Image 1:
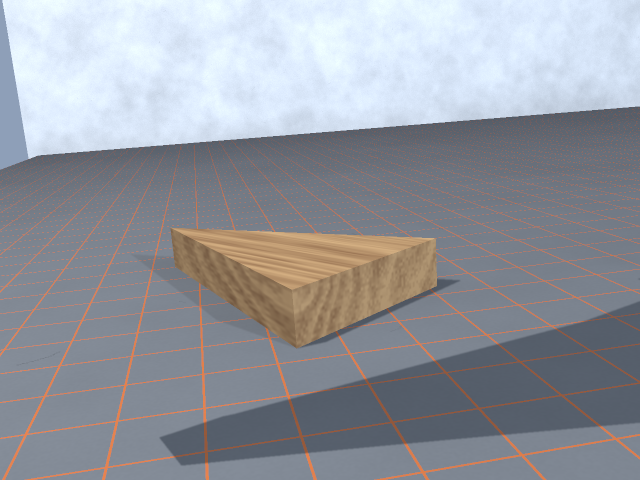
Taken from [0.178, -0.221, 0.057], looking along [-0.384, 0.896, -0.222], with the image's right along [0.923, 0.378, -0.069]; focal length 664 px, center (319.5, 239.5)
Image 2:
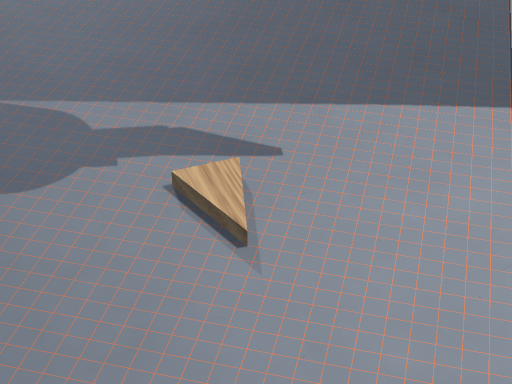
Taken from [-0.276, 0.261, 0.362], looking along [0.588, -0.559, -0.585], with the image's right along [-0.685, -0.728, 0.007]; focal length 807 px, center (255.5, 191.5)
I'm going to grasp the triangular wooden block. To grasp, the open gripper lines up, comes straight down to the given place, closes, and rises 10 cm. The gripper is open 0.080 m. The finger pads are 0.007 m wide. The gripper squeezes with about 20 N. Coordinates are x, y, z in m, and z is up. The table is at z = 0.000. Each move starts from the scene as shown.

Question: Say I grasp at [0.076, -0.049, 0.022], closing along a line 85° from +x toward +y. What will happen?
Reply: A finger catches its edge, and pushes it aside.

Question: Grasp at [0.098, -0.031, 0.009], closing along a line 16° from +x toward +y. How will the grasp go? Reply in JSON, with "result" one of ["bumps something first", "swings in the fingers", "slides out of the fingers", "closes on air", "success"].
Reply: {"result": "bumps something first"}

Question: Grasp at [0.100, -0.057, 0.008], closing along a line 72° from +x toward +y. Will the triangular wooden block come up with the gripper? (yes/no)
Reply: yes

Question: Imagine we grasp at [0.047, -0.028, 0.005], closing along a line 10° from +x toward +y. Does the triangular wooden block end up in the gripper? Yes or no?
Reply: No

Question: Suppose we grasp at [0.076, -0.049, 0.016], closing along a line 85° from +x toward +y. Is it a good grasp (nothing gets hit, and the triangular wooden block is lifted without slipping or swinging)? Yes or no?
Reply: No

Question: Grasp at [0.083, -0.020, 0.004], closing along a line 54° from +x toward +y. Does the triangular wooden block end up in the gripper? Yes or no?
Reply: Yes

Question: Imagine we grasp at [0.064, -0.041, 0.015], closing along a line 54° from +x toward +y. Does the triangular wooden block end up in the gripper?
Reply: No
